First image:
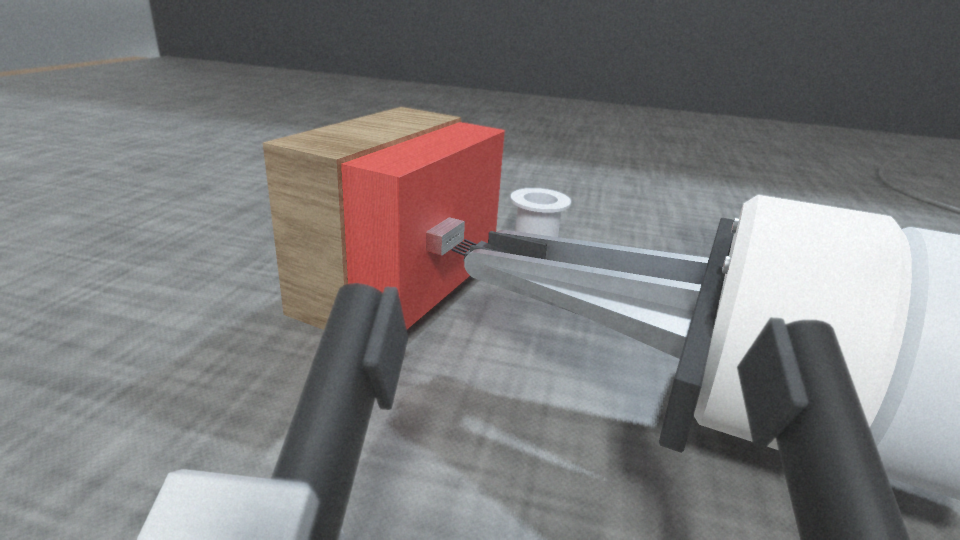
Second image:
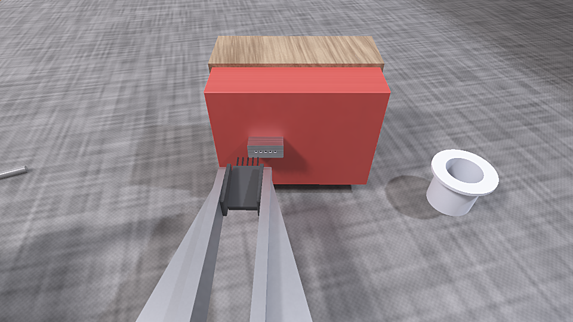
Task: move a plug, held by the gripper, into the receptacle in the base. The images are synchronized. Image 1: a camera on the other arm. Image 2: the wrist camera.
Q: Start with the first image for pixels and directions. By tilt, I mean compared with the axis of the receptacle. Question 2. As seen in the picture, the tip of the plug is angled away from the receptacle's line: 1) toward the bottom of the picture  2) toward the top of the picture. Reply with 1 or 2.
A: 2
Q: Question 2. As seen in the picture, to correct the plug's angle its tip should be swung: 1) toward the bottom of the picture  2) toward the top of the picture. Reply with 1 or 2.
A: 1
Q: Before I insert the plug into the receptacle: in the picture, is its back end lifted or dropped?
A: Dropped
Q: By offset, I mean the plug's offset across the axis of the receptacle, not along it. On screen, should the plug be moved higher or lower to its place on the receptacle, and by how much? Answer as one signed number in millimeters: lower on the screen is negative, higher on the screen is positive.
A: +2.0 mm
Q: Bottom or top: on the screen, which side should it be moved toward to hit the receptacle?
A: top
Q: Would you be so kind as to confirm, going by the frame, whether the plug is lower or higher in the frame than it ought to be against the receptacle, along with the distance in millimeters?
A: Lower, 2.0 mm
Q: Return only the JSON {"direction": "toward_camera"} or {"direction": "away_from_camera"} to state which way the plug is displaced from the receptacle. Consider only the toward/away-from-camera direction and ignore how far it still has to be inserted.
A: {"direction": "toward_camera"}
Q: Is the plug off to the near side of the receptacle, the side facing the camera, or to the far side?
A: near
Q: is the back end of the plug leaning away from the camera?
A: yes
